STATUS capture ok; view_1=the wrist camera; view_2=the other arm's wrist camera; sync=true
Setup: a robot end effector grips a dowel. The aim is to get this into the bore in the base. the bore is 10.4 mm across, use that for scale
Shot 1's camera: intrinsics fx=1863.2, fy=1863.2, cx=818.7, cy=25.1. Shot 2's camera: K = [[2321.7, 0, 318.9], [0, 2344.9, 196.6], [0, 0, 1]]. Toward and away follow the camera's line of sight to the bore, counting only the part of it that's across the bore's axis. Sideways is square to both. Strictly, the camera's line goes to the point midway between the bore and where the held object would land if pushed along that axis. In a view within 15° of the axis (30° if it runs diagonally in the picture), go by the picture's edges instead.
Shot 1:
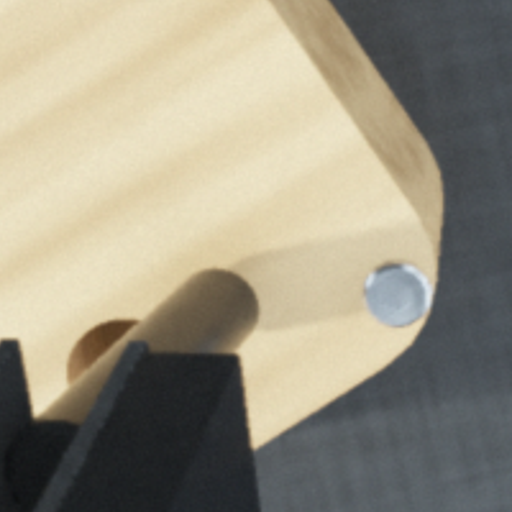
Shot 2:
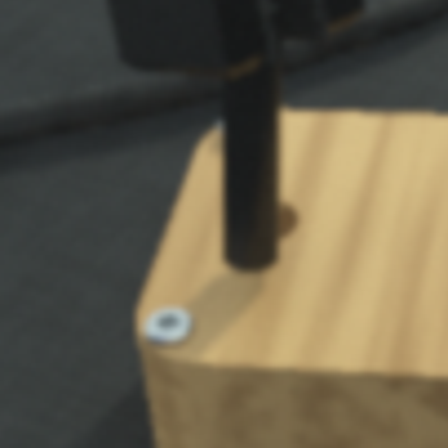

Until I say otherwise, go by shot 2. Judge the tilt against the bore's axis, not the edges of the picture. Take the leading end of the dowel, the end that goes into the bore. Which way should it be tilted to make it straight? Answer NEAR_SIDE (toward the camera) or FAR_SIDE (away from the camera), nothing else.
FAR_SIDE

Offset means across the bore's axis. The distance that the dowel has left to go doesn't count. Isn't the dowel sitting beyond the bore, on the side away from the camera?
No

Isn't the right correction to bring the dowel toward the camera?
No

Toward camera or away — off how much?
11 mm toward the camera.

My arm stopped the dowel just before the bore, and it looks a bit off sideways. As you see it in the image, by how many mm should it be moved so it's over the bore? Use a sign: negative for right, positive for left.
-2 mm

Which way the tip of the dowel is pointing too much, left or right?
It points too much to the left.

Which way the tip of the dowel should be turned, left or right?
It should be turned to the right.
